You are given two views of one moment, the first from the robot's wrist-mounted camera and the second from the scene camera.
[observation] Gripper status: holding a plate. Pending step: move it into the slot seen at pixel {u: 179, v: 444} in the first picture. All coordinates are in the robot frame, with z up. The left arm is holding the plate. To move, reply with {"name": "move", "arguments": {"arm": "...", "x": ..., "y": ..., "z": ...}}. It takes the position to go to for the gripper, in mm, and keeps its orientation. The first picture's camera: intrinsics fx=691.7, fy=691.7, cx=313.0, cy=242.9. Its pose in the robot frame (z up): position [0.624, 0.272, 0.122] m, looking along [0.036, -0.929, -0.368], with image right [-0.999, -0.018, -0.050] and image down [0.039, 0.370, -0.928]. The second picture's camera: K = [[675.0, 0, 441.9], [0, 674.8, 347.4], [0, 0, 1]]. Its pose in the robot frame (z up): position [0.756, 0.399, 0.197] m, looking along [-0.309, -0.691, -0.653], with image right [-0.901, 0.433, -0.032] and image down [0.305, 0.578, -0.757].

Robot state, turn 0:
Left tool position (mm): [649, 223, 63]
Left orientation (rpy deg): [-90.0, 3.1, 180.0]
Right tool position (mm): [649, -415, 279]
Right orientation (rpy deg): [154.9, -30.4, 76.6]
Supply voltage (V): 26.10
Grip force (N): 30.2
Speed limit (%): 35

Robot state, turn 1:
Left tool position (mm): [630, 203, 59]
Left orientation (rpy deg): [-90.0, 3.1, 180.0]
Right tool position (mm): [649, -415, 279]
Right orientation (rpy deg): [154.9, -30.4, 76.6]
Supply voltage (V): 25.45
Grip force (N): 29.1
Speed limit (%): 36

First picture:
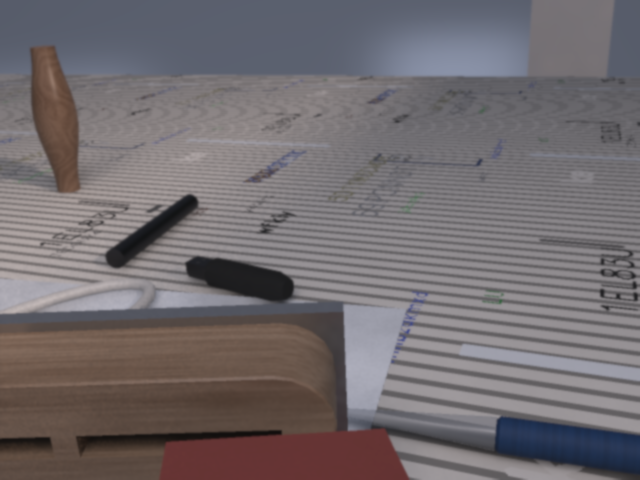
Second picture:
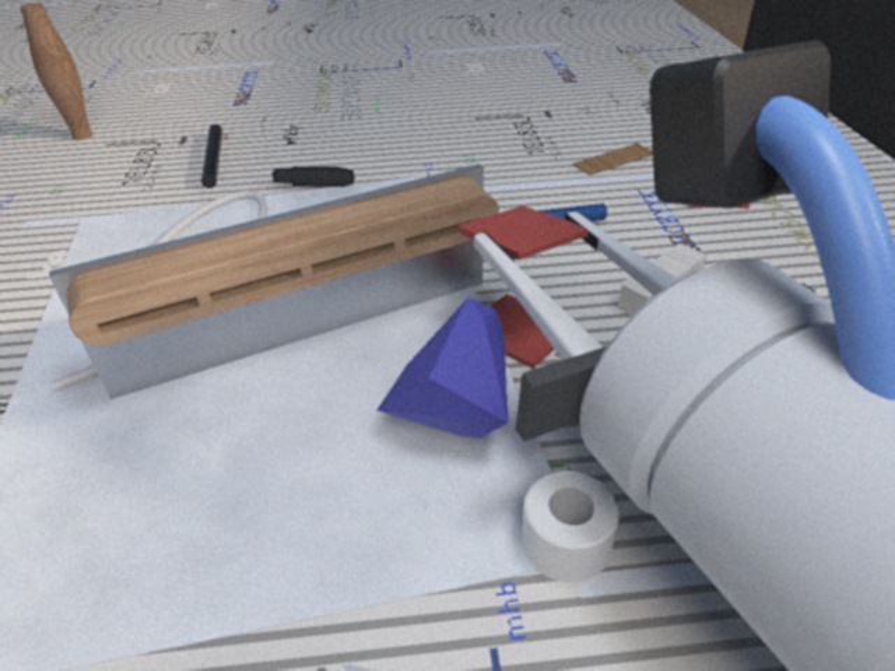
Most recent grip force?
29.1 N

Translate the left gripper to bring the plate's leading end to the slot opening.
{"name": "move", "arguments": {"arm": "left", "x": 648, "y": 194, "z": 53}}

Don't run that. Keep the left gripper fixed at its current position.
{"name": "move", "arguments": {"arm": "left", "x": 630, "y": 203, "z": 59}}

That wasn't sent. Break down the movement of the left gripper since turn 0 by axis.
[-19, -20, -4]
